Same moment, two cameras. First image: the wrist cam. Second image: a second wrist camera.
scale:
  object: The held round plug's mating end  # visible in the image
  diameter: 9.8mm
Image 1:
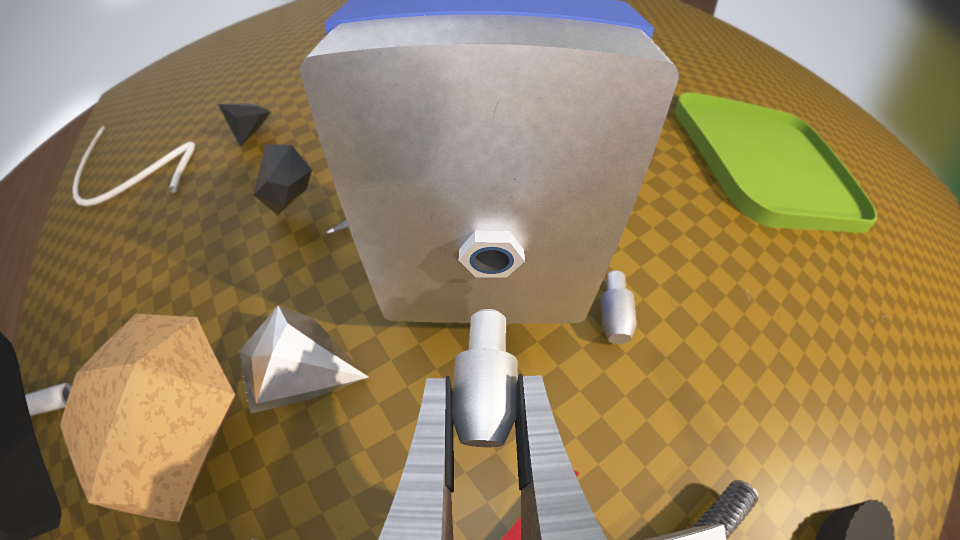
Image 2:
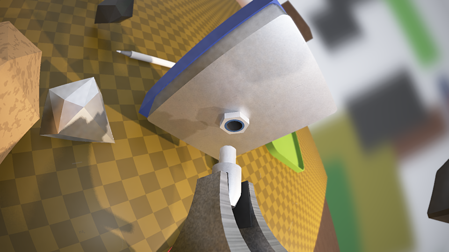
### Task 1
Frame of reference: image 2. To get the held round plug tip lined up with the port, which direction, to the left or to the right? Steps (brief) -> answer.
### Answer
Tip at [228, 148], port at [234, 125]
Gap along the axis ≈ 15.4 mm
Pushed straight in, it lands at [228, 128]
Its miss has a component of 6.4 px to the left
Scale that way ≈ 1.54 px/mm
Offset = 6.4 / 1.54 = 4.2 mm
Answer: Right
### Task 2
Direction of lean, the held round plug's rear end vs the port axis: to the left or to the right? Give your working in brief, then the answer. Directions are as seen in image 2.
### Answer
Tip at [228, 148]
10 mm back along its center line: [227, 162]
If it were straight, that would be at [227, 163]
The difference has a component of 0.7 px to the left
At about 1.73 px/mm, that's 0.7 / 1.73 = 0.4 mm
Its rear end leans asin(0.4 / 10) = 2° that way, so its tip points to the right
Answer: Left
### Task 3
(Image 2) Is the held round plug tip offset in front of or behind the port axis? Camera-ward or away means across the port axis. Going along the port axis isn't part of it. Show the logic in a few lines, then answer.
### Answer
Image 2: tip at [228, 148], port at [234, 125]
Image 1: tip at [488, 314], port at [491, 260]
Let g be the gap along the axis, d the offset away from image 2's camera, and s the offset to the right in image 2
s ≈ -4.2 mm
In image 2 it looks 13.5 mm out along the axis: 0.78 g + 0.62 d + 0.01 s = 13.5
In image 1 it looks -1.0 mm across the axis (right is positive): 0.75 d + 0.66 s = -1.0
Solving: g = 15.5 mm, d = 2.4 mm
Answer: Behind
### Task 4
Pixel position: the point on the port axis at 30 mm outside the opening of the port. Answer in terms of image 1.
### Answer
[492, 355]
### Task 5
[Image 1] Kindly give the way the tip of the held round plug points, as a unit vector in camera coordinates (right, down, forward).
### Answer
[0.05, -0.82, 0.57]
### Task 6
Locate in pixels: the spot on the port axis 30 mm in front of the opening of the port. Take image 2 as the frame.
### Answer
[235, 168]
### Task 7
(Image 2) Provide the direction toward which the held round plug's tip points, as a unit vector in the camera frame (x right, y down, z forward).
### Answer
[0.06, -0.77, 0.63]
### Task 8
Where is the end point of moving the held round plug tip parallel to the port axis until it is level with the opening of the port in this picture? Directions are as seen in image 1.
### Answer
[488, 270]
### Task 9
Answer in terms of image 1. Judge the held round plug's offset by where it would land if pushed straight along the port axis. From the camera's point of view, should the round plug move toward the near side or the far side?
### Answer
Toward the near side.
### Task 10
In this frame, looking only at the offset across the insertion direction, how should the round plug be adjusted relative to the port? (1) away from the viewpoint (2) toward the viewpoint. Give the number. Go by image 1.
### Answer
2
